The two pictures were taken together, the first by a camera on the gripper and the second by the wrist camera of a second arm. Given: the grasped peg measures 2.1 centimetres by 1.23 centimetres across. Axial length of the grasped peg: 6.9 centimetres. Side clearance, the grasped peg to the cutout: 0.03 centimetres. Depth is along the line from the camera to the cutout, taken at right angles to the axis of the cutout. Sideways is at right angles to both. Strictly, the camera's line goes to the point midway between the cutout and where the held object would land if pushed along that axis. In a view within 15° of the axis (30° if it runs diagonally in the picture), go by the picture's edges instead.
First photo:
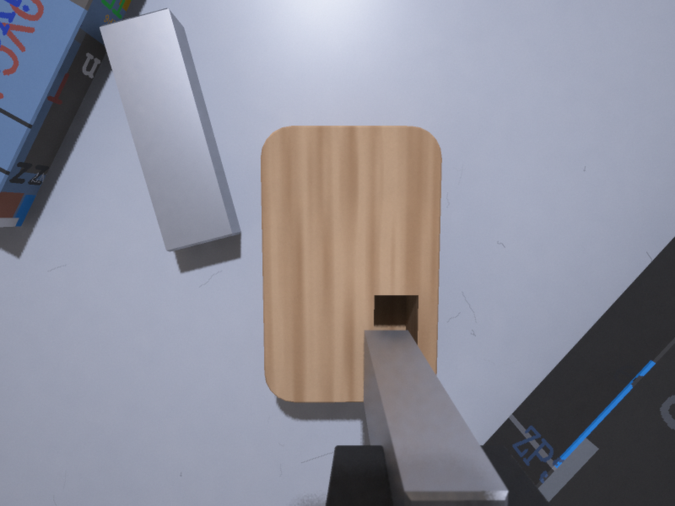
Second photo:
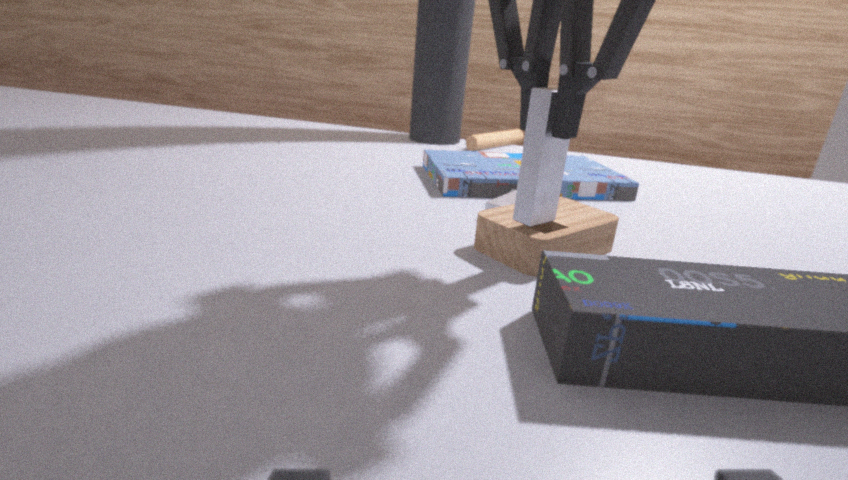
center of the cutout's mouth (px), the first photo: [395, 331]
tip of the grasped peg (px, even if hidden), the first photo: [385, 365]
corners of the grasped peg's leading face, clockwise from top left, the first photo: [366, 331], [405, 331], [404, 398], [365, 398]
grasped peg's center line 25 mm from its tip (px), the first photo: [399, 406]
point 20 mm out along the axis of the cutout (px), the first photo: [407, 355]
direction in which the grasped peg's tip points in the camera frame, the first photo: [-0.01, -0.10, 1.00]
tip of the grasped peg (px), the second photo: [533, 220]
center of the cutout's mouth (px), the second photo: [547, 226]
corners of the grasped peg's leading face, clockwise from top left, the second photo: [514, 220], [537, 214], [553, 220], [529, 226]
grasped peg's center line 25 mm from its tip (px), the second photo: [541, 175]
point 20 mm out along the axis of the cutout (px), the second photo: [553, 192]
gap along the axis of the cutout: 4.0 mm
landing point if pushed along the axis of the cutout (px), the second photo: [532, 227]
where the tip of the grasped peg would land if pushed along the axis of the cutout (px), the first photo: [383, 360]

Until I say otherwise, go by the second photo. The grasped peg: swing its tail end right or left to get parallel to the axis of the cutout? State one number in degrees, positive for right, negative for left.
0

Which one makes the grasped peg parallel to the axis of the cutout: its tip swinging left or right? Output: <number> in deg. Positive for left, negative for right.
0

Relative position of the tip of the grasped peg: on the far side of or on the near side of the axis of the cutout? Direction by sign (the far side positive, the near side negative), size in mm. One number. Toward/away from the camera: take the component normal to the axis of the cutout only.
-5.1

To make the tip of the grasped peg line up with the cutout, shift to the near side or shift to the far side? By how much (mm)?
5.1 mm to the far side

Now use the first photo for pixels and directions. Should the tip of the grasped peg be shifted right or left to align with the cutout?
right
